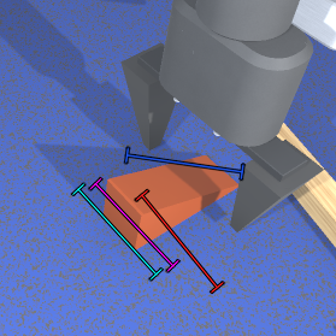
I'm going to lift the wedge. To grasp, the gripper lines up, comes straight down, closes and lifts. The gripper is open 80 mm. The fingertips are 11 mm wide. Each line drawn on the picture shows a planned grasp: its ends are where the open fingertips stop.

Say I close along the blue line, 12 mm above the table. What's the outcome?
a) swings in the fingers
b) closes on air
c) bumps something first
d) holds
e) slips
e
